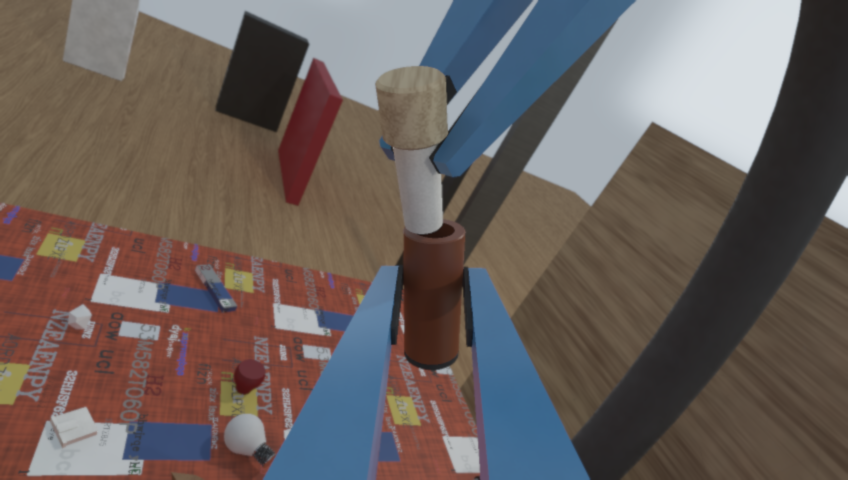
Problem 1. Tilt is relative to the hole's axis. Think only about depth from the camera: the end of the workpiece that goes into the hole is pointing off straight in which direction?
Away from the camera
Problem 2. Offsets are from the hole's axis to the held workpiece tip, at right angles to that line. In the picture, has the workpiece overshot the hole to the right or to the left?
It has overshot to the left.
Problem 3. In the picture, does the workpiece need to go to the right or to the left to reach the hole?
It needs to go to the right.
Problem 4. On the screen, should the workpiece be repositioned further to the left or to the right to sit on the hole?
It should be repositioned further to the right.
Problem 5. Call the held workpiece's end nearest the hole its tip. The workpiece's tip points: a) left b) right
b
